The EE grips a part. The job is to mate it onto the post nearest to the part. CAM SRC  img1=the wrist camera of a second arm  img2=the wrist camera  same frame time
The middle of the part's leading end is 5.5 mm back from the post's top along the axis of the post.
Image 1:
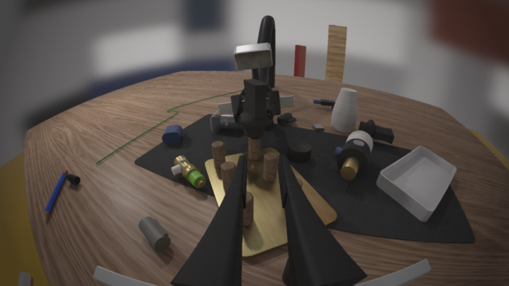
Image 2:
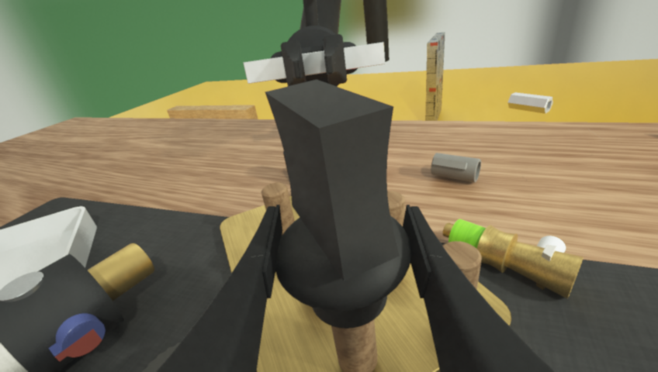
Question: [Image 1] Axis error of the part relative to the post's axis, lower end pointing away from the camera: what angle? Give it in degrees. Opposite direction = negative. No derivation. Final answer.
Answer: 0.0

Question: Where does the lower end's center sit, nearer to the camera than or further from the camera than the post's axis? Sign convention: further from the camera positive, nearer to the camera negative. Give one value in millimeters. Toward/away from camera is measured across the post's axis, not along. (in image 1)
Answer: -0.1

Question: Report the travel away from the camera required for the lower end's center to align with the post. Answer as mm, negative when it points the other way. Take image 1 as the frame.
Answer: 0.1
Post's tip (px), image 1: (254, 137)
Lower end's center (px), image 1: (254, 133)
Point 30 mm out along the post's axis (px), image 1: (254, 117)
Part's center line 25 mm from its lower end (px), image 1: (254, 116)
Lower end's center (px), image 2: (348, 294)
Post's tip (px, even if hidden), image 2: (350, 305)
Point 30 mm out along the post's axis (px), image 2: (341, 244)
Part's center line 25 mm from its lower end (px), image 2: (340, 242)
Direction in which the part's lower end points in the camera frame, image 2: [0.14, 0.86, 0.50]
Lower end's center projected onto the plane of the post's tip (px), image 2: (350, 304)
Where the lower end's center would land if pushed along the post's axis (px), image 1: (254, 137)
